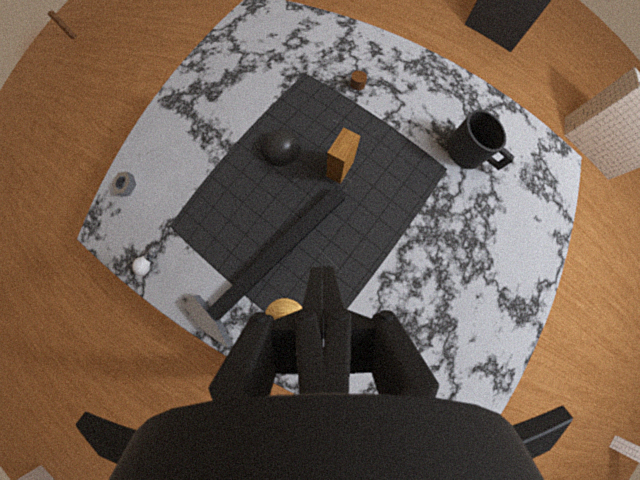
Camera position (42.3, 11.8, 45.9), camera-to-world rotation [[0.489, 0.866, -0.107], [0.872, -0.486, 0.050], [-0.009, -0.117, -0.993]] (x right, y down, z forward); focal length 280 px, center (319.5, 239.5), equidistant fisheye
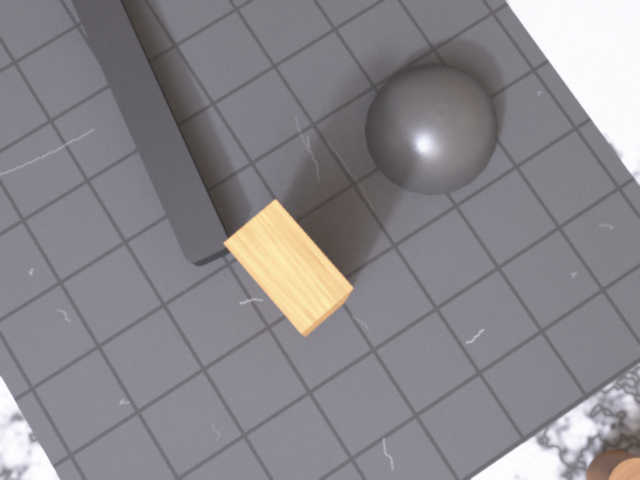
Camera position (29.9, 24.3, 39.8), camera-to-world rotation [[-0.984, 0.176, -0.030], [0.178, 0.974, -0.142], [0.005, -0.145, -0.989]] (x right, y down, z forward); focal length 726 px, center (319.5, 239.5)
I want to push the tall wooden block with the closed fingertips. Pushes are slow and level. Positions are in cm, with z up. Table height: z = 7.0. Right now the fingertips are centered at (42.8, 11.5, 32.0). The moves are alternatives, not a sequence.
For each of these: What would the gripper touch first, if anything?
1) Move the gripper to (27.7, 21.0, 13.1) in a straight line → The tall wooden block
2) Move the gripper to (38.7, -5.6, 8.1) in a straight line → The hammer
